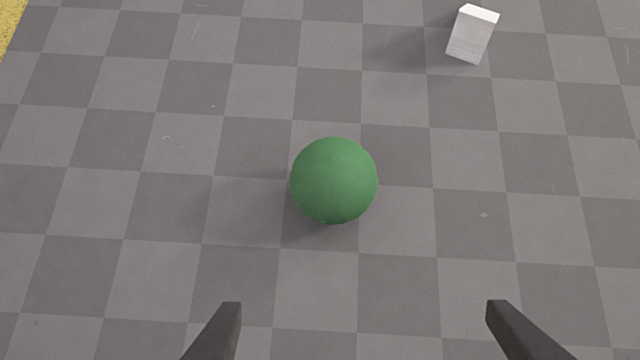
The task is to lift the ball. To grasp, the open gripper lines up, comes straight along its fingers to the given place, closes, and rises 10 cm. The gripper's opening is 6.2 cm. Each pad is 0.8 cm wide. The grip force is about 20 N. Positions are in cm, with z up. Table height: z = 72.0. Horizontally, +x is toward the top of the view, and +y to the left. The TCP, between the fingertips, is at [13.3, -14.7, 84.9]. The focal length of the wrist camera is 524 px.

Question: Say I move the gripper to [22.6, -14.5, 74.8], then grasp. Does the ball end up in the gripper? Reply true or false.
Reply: true
